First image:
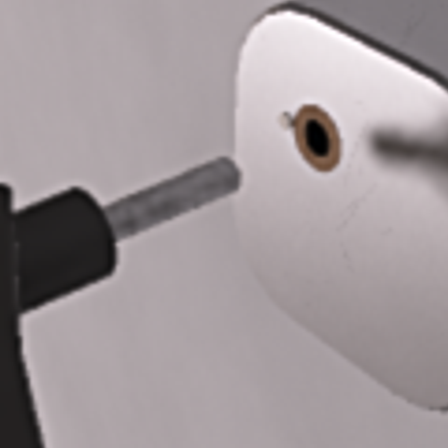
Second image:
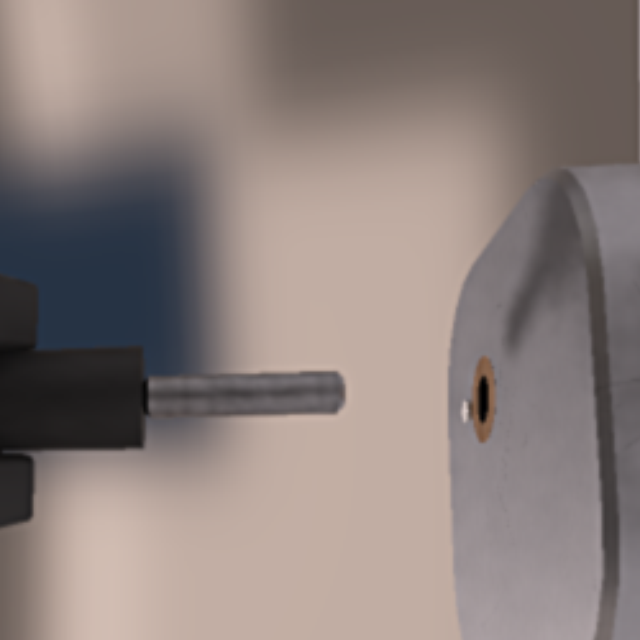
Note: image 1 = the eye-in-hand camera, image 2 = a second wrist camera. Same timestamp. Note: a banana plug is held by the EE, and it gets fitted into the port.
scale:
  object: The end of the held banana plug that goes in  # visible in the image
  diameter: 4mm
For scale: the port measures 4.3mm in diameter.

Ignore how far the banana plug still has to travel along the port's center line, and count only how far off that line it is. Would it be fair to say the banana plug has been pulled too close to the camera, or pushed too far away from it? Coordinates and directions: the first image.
pulled
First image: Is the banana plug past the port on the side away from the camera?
No
